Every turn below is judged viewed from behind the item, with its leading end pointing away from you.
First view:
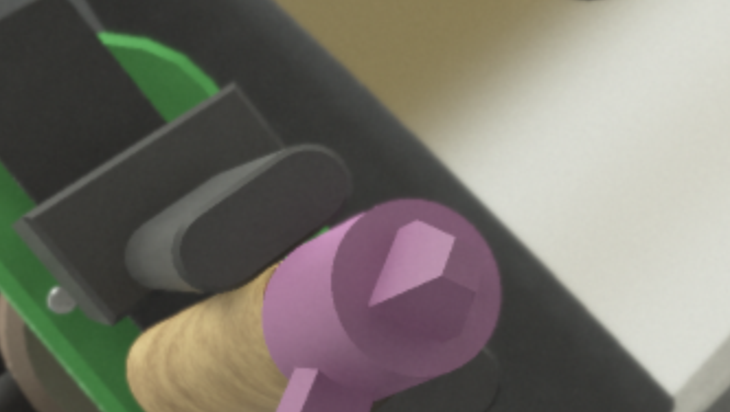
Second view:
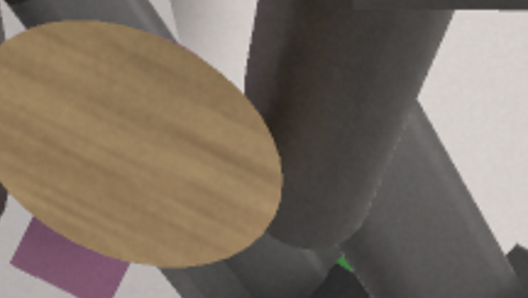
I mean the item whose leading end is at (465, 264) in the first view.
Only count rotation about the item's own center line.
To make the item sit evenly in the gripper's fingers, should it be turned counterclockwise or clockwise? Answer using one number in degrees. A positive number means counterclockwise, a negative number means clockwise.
26

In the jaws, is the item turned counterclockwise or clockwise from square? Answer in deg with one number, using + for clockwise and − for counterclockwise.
26
